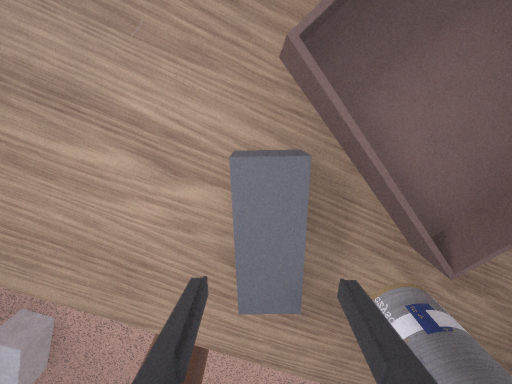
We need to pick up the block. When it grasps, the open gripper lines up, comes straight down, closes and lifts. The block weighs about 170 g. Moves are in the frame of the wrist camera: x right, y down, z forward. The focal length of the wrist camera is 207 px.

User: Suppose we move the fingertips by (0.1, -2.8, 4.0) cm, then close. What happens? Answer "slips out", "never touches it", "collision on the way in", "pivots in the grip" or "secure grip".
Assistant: secure grip

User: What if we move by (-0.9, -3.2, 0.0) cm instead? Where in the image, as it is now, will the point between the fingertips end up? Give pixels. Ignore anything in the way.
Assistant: (255, 225)

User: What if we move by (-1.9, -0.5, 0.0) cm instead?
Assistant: (236, 277)
